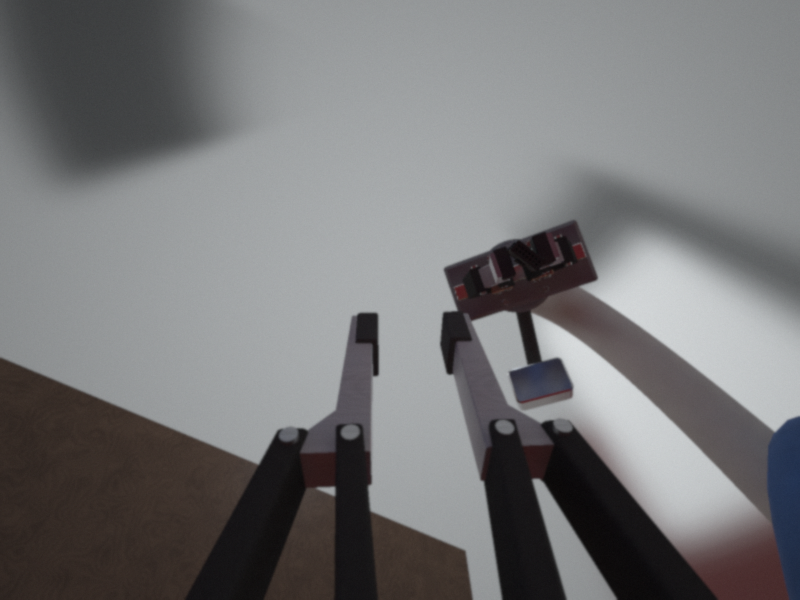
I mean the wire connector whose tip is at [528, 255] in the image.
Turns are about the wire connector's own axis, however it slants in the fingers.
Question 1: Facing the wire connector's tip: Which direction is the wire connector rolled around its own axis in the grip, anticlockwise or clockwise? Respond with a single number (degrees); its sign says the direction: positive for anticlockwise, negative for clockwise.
31.4
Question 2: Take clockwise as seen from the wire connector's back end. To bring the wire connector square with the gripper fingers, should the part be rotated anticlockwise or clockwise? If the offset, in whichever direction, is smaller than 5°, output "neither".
Anticlockwise
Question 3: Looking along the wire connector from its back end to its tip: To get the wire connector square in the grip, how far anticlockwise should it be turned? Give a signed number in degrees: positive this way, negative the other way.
31.4
